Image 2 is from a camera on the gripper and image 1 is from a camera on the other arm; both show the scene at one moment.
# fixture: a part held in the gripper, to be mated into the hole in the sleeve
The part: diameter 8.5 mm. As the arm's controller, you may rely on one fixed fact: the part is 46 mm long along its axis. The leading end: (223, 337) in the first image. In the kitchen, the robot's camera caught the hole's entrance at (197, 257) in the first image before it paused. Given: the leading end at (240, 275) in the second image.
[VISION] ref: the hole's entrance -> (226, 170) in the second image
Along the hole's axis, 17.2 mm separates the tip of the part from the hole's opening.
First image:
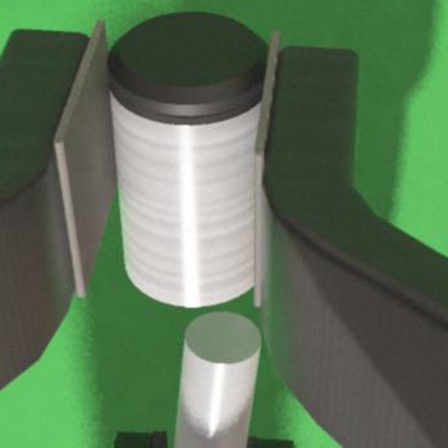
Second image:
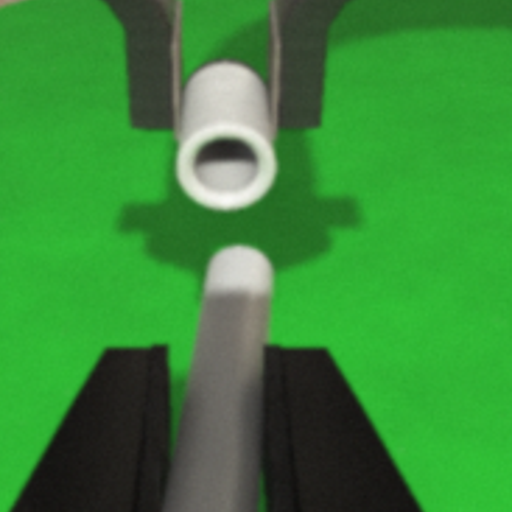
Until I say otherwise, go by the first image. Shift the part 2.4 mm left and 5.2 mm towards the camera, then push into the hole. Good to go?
No. Swing the part's tail end 6° right and 4° away from the camera, pivoting on its leading end. Then make that move, and push it straight in.
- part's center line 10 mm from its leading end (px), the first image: (215, 401)
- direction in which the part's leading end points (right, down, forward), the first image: [0.16, -0.84, -0.52]
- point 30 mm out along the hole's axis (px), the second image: (228, 306)
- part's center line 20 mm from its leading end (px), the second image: (227, 374)
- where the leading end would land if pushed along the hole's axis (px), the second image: (237, 202)
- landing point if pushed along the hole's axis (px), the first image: (221, 221)
